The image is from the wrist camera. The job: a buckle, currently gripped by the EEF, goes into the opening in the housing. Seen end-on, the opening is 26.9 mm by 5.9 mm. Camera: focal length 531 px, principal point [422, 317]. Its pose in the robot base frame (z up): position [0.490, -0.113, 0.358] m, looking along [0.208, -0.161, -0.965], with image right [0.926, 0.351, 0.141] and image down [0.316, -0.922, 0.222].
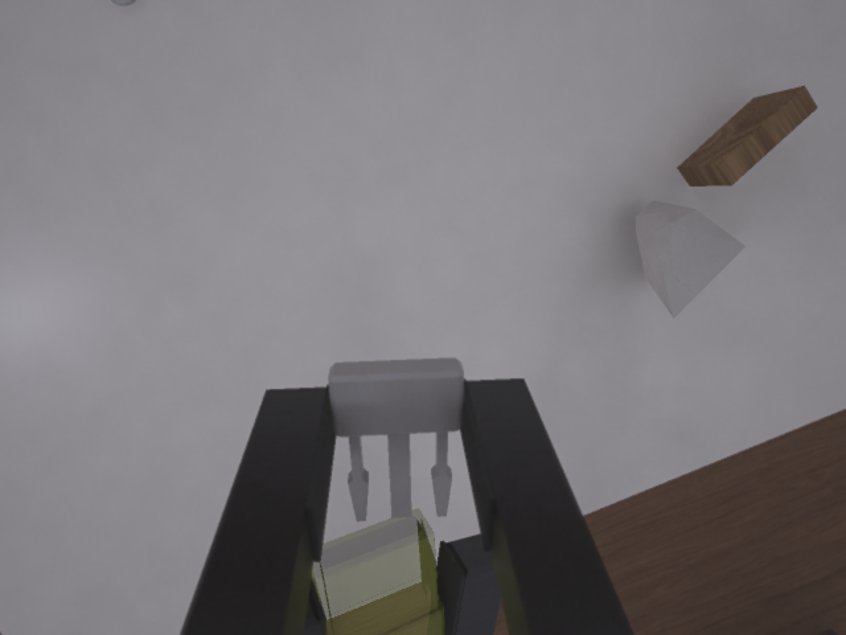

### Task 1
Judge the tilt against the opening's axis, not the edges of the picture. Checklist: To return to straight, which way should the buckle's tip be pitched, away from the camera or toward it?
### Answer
The tip should be pitched 2° toward the camera.
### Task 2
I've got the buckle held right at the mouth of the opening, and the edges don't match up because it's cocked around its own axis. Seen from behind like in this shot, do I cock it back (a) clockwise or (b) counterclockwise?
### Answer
b
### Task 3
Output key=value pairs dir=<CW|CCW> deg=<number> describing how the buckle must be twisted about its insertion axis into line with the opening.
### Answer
dir=CCW deg=21
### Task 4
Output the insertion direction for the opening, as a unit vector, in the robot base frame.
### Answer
[0.42, -0.88, -0.20]
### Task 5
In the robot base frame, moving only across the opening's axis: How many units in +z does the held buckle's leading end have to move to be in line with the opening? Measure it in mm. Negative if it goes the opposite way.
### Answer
2.3
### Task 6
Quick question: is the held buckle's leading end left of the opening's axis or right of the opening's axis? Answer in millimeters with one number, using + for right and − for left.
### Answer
8.5
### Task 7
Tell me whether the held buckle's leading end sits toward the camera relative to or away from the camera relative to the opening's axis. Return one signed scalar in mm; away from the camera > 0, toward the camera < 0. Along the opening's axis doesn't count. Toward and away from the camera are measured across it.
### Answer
2.4
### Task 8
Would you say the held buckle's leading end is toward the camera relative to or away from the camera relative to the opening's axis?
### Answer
Away
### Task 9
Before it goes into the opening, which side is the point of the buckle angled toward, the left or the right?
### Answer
It's angled toward the left.
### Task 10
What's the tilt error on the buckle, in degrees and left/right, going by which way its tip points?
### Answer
2° left
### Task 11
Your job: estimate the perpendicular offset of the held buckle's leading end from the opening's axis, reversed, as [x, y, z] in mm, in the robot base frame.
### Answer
[-7.5, -4.1, 2.3]
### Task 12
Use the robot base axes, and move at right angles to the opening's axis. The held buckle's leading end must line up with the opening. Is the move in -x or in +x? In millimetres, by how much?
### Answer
-x, 7.5 mm
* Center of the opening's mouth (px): [371, 540]
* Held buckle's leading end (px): [401, 512]
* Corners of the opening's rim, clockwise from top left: [316, 551], [414, 514], [423, 530], [322, 569]
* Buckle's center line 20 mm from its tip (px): [399, 451]
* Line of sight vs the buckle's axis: 43 deg
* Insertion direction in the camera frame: [0.05, 0.90, 0.42]
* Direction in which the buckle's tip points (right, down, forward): [0.01, 0.90, 0.45]
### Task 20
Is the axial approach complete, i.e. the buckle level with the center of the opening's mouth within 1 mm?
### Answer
No
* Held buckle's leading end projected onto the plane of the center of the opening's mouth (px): [402, 528]
